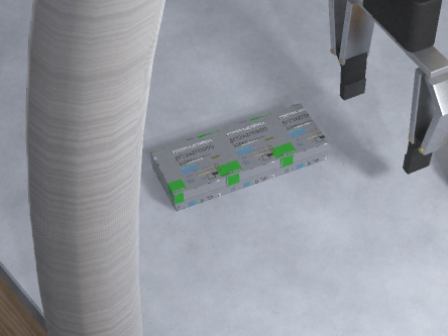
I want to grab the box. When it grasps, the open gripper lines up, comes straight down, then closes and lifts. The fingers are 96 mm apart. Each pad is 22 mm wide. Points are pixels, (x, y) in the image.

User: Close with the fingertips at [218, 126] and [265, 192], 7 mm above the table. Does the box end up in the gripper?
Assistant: Yes.
